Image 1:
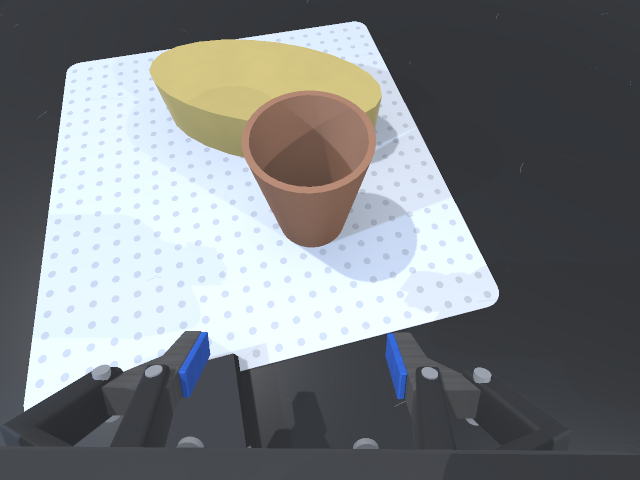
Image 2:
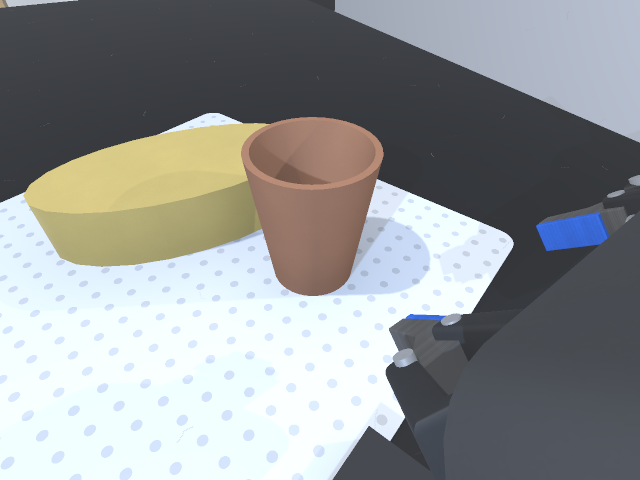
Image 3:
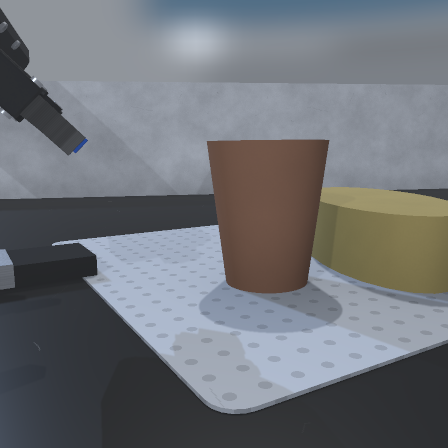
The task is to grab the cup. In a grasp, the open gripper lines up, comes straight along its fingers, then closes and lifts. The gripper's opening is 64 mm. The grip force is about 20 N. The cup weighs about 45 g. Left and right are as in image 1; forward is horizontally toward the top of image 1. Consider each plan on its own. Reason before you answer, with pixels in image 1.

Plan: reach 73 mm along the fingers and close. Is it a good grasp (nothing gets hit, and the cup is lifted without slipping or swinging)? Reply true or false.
Open fingertips: (250, 264) and (362, 264)
Their height above the table: 24 mm
Way in: clear.
Between the pads: nothing. They close 19 mm to the side of it.
Answer: false

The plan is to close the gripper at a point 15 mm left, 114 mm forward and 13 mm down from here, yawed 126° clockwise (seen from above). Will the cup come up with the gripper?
Open fingertips: (237, 170) and (311, 99)
Their height above the table: 62 mm
Way in: clear.
The fingers overlap it by 15 mm from their tips.
They only catch its edge, so the first finger pushes it aside.
Answer: No.
